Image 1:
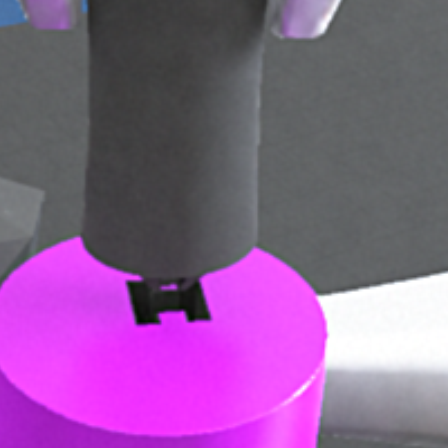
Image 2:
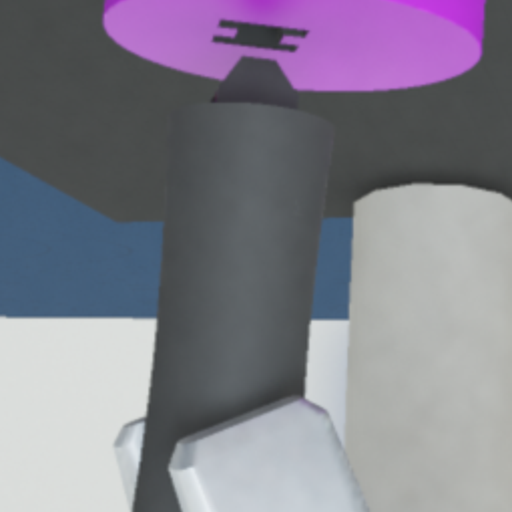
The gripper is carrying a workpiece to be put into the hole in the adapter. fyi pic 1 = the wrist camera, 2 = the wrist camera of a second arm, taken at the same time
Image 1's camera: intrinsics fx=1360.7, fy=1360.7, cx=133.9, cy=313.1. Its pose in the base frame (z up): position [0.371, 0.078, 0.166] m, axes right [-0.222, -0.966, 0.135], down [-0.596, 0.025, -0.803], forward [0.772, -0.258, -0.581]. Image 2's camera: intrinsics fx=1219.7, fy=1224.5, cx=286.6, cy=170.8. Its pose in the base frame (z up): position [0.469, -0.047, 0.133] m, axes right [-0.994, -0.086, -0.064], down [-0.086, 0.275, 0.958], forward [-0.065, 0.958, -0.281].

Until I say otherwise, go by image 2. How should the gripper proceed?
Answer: It's lined up and straight, so guide it straight in.

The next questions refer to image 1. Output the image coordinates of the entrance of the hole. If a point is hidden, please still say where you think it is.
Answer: [168, 300]

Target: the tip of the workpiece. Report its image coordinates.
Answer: [168, 282]

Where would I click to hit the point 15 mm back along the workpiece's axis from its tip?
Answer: [172, 135]

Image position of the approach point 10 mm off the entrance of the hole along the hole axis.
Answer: [171, 207]

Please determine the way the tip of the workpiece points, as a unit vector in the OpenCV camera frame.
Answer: [-0.01, 0.80, 0.60]

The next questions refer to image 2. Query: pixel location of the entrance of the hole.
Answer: [259, 36]

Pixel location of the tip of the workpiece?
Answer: [256, 61]

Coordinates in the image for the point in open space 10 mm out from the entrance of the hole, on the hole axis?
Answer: [248, 160]

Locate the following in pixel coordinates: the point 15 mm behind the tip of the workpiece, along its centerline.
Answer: [239, 250]

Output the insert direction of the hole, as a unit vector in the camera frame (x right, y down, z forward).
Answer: [0.08, -0.98, 0.17]

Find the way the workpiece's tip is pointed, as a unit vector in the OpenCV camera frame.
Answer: [0.08, -0.98, 0.16]

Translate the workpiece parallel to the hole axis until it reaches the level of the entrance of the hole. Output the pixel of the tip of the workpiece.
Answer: [258, 36]

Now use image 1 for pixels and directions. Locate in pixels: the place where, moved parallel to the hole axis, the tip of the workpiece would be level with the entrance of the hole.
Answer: [167, 300]
